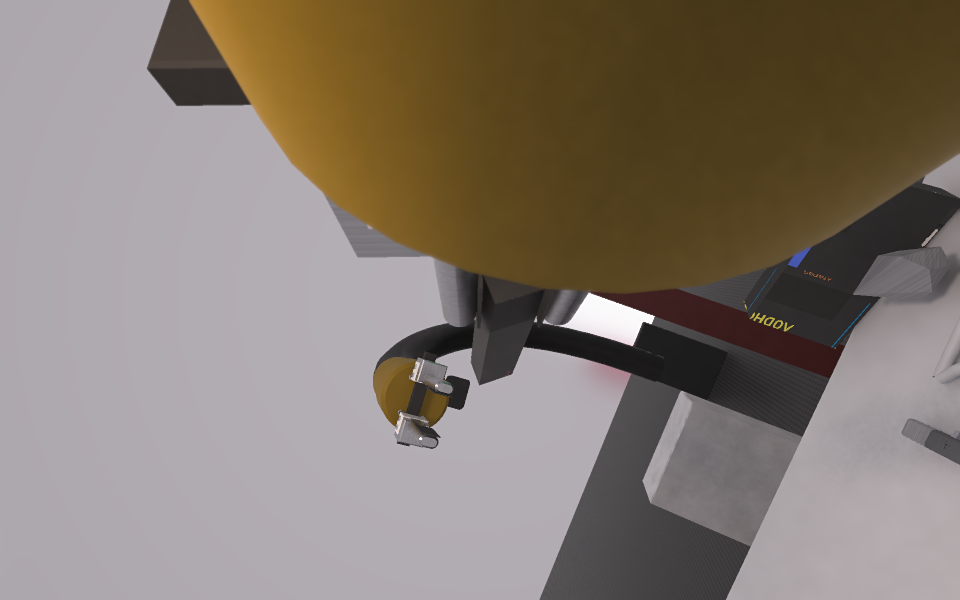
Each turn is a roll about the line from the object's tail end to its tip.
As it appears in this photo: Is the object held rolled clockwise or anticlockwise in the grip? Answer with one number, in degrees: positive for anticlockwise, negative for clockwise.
18
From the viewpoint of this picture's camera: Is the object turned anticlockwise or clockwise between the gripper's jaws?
Anticlockwise
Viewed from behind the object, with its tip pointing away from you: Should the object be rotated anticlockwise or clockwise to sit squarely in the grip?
Clockwise
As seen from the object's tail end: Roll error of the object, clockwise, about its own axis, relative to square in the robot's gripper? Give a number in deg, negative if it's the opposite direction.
-18
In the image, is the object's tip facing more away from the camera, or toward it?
Away
